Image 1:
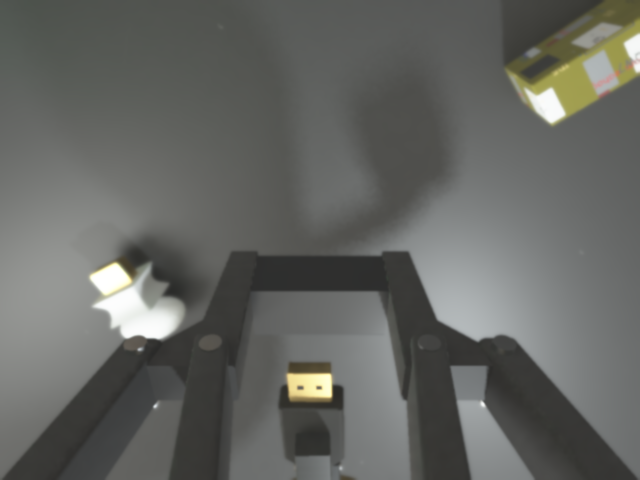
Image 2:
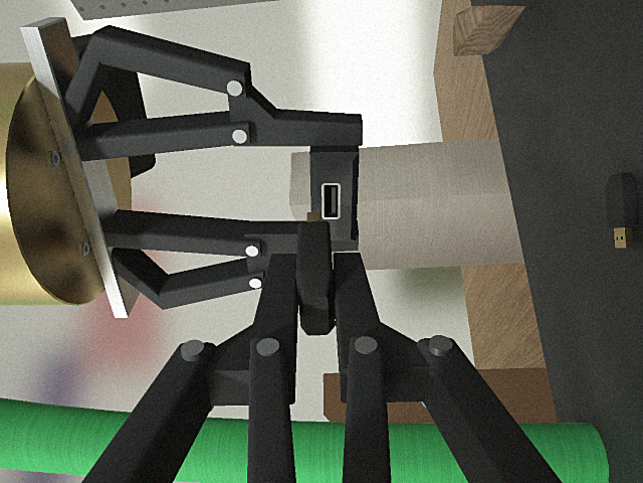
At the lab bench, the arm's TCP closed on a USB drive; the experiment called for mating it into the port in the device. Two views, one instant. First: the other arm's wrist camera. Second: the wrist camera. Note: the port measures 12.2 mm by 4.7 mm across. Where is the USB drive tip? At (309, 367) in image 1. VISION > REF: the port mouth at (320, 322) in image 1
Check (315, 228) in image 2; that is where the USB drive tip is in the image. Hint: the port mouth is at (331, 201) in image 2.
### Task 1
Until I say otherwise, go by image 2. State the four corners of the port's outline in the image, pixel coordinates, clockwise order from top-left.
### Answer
(323, 185), (338, 185), (337, 217), (324, 217)
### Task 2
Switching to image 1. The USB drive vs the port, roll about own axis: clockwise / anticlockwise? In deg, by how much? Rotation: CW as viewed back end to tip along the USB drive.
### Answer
anticlockwise, 2°
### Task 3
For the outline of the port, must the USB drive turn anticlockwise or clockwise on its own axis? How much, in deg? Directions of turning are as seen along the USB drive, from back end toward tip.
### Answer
clockwise, 2°
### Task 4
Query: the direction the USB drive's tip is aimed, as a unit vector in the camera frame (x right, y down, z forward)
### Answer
[-0.03, -0.84, -0.55]
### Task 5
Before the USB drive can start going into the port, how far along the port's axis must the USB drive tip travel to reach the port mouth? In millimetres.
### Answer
12 mm
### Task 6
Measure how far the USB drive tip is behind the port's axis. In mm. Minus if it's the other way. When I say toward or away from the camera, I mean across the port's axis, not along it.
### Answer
-5
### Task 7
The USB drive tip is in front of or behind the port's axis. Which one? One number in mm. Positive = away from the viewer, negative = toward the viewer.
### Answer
-5
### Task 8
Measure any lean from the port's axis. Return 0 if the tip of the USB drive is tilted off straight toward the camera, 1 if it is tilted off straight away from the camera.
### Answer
0
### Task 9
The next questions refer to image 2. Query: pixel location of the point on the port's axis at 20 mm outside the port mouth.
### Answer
(331, 233)
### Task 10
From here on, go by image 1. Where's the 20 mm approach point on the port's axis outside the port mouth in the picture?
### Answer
(320, 374)
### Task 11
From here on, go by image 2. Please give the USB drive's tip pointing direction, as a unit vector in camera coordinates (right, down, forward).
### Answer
[-0.02, -0.52, 0.85]
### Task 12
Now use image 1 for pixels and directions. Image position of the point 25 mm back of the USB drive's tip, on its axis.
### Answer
(313, 423)
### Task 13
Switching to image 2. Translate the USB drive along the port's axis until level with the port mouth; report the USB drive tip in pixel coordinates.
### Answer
(315, 209)
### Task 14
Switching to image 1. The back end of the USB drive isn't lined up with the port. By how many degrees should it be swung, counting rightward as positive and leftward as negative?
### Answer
-2°
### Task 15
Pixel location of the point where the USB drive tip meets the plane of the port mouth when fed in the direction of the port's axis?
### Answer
(308, 335)
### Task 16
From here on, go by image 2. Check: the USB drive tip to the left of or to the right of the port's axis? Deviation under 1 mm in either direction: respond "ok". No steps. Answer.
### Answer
left
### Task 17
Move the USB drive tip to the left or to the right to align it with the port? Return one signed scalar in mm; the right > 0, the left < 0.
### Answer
5
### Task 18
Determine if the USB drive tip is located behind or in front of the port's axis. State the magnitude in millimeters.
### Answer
behind, 3 mm
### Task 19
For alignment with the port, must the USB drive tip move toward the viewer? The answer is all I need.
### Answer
yes
